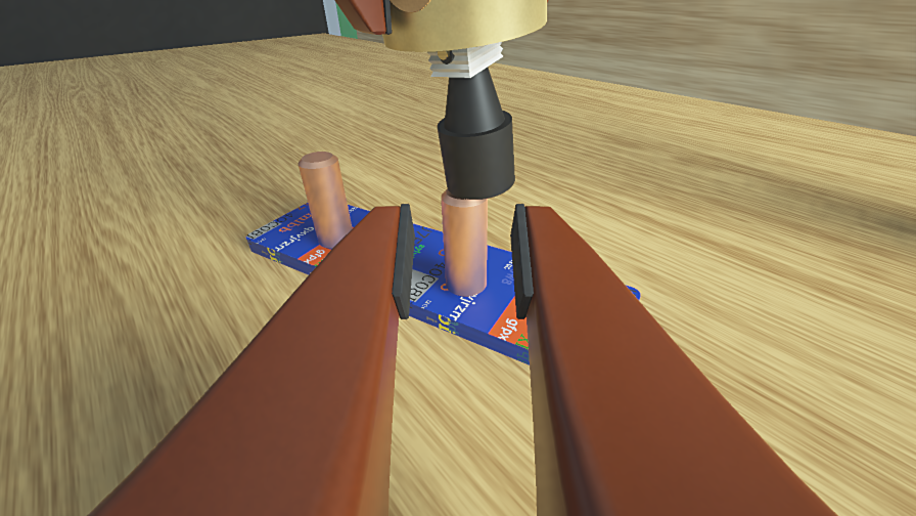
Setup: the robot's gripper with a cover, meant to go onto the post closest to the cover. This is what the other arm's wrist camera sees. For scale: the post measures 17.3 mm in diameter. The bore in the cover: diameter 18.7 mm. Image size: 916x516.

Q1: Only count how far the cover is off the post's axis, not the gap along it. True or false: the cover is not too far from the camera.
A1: False
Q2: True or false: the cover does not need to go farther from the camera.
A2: True
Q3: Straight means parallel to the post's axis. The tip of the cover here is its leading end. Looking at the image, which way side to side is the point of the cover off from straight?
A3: Right
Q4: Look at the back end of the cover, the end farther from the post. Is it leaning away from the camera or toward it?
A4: Toward it
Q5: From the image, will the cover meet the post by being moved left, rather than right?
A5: Yes
